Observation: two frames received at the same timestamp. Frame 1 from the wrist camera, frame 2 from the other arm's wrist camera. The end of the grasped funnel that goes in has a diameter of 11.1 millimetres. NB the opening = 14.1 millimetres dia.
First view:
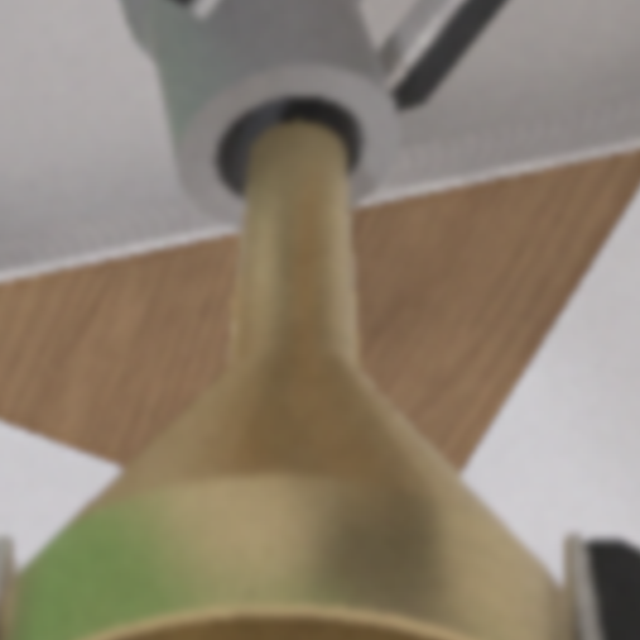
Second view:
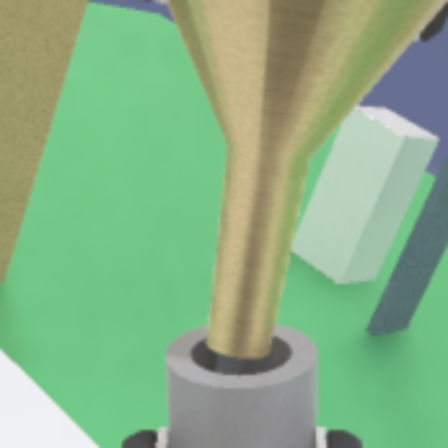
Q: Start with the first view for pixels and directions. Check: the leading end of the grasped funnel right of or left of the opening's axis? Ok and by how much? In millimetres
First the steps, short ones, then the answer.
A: Leading end at (298, 158), opening at (290, 152)
Gap along the axis ≈ 1.0 mm
Pushed straight in, it lands at (296, 150)
Its miss has a component of 6.2 px right
Scale that way ≈ 10.84 px/mm
Offset = 6.2 / 10.84 = 0.6 mm
Answer: right, 0.6 mm
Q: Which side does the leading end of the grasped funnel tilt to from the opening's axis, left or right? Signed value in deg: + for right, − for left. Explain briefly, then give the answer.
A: Leading end at (298, 158)
30 mm back along its center line: (292, 411)
If it were straight, that would be at (367, 407)
The difference has a component of 73.2 px left
At about 12.33 px/mm, that's 73.2 / 12.33 = 5.9 mm
Its back end leans asin(5.9 / 30) = 11° that way, so its leading end points right
Answer: +11
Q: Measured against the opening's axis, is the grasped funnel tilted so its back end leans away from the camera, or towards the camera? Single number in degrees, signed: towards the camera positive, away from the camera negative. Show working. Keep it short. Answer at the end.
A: If it were straight, the grasped funnel would be seen about 45° from end-on
It's seen about 43° from end-on
Its back end leans 45 - 43 = 2° towards the camera, so its leading end points away from the camera
Answer: +2
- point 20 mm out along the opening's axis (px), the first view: (333, 310)
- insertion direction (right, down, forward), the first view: [-0.20, -0.72, 0.67]
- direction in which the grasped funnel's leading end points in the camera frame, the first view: [0.01, -0.72, 0.69]
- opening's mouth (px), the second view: (241, 352)
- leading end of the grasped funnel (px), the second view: (238, 346)
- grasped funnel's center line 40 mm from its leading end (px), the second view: (284, 51)
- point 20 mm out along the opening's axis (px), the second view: (238, 214)
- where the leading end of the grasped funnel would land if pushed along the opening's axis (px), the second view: (238, 353)
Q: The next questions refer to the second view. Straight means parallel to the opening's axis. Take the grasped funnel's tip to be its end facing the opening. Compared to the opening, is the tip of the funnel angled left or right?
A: Left.
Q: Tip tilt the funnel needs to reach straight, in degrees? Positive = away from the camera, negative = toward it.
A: +7°
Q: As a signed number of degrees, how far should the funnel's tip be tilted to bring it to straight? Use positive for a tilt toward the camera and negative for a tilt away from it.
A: -7°
